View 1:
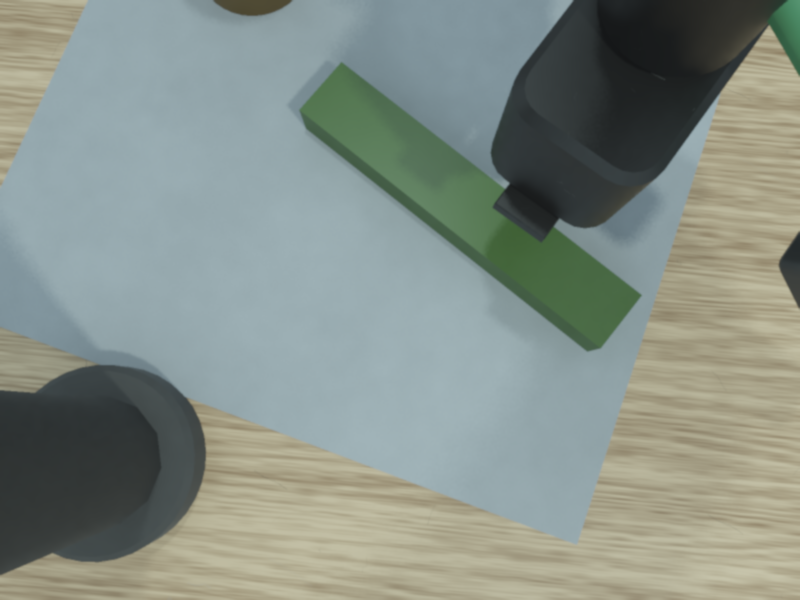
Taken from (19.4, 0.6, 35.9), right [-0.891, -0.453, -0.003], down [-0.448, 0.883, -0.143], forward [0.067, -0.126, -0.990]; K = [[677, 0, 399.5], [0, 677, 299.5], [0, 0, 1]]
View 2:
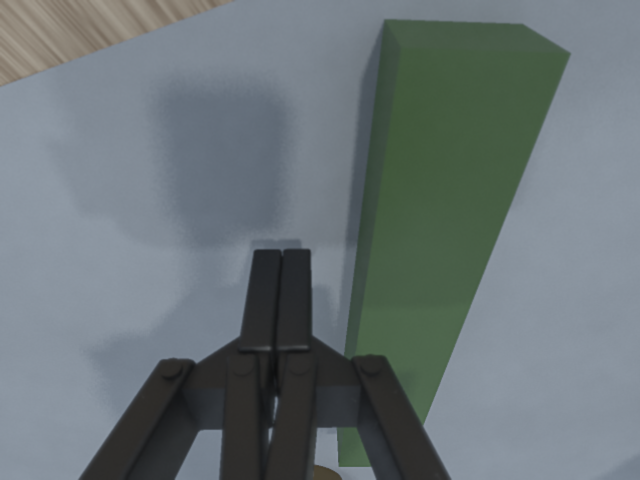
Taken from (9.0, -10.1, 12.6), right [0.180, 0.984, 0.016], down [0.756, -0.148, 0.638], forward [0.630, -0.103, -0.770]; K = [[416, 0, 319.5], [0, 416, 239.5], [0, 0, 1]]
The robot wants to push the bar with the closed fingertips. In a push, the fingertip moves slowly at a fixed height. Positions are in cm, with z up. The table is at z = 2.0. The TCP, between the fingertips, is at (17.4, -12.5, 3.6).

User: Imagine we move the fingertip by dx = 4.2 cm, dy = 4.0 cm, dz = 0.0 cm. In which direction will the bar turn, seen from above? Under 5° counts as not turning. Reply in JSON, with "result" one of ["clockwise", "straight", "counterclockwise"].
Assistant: {"result": "straight"}
